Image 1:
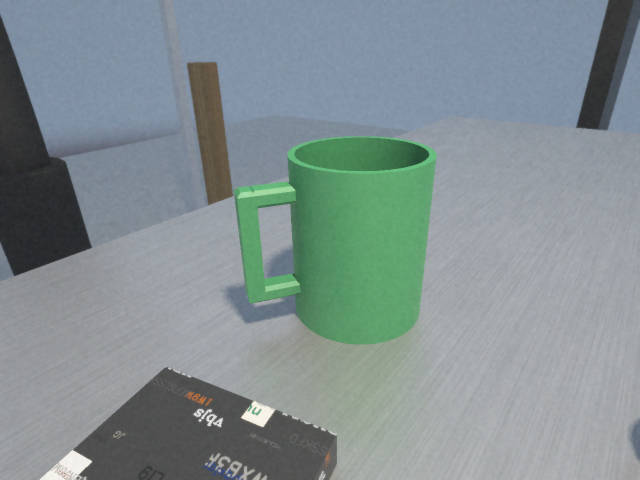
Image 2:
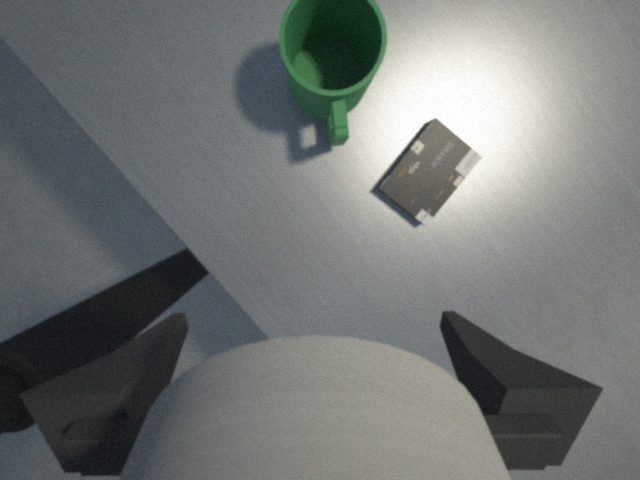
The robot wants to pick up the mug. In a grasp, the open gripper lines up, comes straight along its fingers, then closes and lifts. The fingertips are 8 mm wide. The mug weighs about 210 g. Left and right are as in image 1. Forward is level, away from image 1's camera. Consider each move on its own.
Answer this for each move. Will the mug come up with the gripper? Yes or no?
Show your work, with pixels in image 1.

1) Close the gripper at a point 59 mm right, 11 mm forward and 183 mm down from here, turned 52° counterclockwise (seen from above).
Open fingertips: (138, 217) and (272, 245)
Their height above the table: 54 mm
Way in: clear.
The fingers overlap it by 23 mm from their tips.
They only catch its edge, so the first finger pushes it aside.
Answer: No

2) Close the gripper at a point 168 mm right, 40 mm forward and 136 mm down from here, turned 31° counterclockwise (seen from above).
Open fingertips: (340, 114) and (479, 134)
Their height above the table: 102 mm
Way in: clear.
Between the pads: nothing. They close 9 mm short of it.
Answer: No

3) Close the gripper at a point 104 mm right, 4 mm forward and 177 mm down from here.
Open fingertips: (272, 193) and (296, 265)
Their height above the table: 61 mm
Way in: clear.
The fingers overlap it by 22 mm from their tips.
Width at the pads: 13 mm
Once gripped, the pads press on it head-on.
Weight: about 210 g
Center of mass: (348, 246)
The pads can hold that.
Answer: Yes

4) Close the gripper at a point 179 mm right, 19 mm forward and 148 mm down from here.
Open fingertips: (395, 137) and (477, 182)
Their height above the table: 90 mm
Way in: clear.
The fingers overlap it by 4 mm from their tips.
They meet a corner or a slope.
That's too steep for friction to hold.
Answer: No

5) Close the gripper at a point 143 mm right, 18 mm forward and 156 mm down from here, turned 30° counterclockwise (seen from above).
Open fingertips: (300, 156) and (431, 192)
Their height above the table: 82 mm
Way in: clear.
The fingers overlap it by 12 mm from their tips.
Width at the pads: 73 mm
Once gripped, the pads press on it head-on.
Weight: about 210 g
Center of mass: (348, 246)
The pads can hold that.
Answer: Yes

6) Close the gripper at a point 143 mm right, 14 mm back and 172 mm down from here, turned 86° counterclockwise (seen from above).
Open fingertips: (264, 234) and (454, 219)
Their height above the table: 66 mm
Way in: clear.
The fingers overlap it by 26 mm from their tips.
They meet a corner or a slope.
That's too steep for friction to hold.
Answer: No
